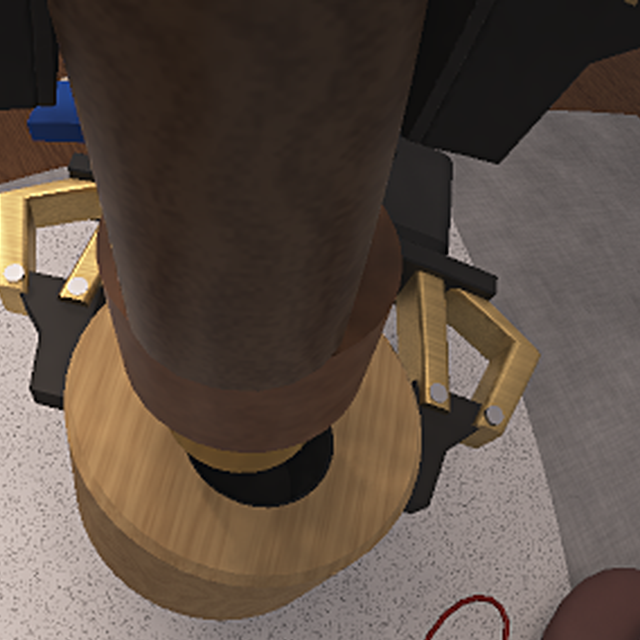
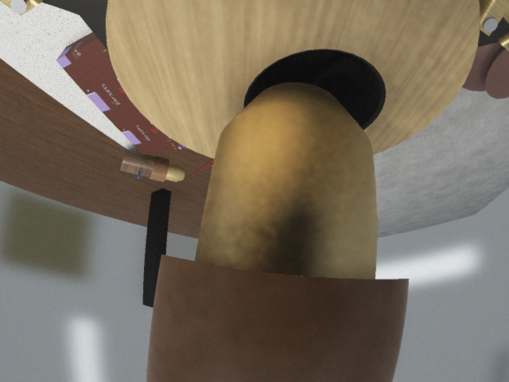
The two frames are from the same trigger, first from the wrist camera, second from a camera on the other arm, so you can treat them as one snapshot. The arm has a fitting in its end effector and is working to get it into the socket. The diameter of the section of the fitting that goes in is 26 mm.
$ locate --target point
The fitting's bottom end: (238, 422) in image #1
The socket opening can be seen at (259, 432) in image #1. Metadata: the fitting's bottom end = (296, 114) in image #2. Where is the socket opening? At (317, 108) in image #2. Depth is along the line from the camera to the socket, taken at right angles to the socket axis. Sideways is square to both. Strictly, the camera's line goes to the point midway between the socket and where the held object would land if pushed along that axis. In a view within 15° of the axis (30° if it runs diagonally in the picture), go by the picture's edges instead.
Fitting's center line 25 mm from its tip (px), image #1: (243, 350)
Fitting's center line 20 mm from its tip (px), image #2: (290, 220)
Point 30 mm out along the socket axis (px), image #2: (340, 272)
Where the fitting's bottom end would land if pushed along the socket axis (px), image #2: (295, 107)
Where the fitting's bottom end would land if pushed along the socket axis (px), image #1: (236, 426)
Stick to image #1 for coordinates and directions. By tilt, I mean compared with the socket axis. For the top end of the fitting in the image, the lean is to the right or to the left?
left
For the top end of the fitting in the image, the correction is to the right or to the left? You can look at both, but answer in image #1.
right
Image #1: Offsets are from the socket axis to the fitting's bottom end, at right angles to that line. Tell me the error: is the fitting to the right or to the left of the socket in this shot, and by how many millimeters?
To the left, 4 millimeters
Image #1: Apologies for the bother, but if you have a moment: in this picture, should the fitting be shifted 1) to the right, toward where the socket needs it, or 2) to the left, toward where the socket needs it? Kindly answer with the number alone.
1
